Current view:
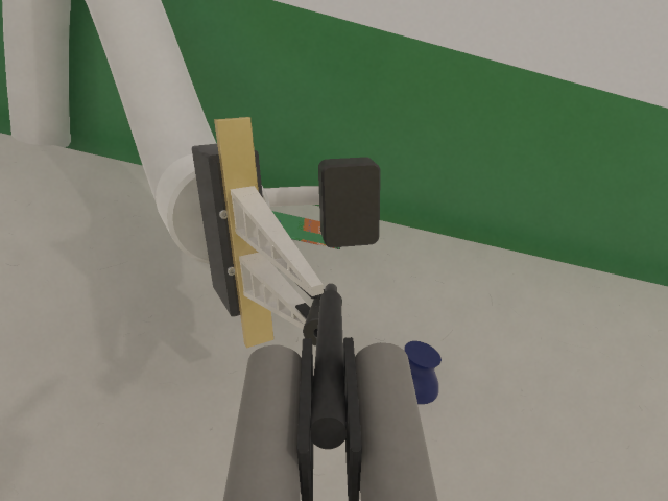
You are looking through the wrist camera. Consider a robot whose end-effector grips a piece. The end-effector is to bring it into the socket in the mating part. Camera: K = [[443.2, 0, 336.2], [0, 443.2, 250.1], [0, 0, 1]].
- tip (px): (331, 288)
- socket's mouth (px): (318, 333)
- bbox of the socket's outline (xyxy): [313, 328, 324, 338]
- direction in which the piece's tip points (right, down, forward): [0.00, -0.27, 0.96]
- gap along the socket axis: 16 mm
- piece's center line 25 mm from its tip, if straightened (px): (317, 333)
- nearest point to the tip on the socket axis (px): (311, 359)
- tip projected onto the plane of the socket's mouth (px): (337, 268)

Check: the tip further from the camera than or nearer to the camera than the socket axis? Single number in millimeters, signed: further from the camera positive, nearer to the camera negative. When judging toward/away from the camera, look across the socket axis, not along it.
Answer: -27

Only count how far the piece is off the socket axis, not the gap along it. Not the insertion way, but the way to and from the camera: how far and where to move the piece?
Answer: 27 mm farther from the camera

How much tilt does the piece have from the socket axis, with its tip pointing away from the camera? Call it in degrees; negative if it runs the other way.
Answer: 8

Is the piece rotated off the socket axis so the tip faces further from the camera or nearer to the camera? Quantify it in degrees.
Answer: 8° further

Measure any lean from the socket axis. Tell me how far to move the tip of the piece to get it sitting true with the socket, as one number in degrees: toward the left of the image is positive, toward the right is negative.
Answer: -5°

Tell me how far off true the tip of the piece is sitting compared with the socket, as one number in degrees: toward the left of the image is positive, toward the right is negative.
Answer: 5°
